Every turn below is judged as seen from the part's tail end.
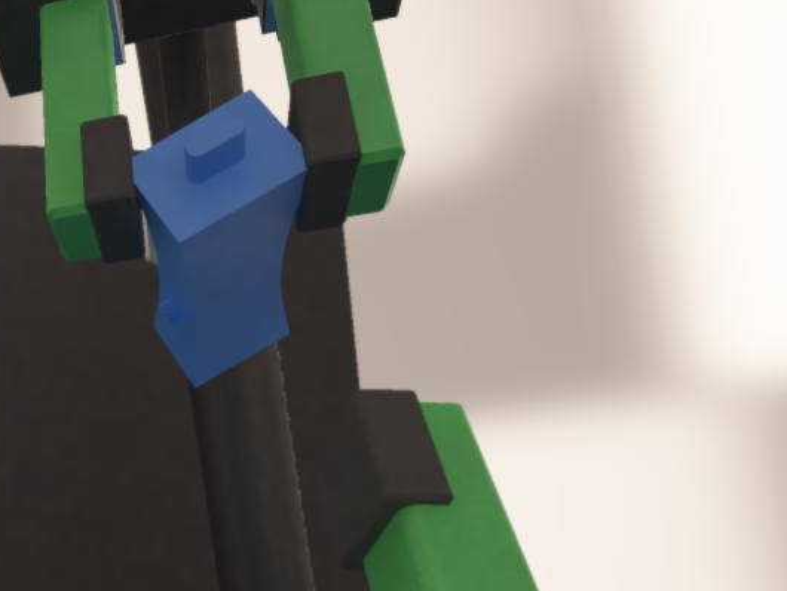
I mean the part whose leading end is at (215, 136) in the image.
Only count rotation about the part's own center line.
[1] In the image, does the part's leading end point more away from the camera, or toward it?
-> Toward
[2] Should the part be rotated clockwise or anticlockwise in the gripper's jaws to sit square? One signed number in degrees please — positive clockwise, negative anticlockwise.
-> -25
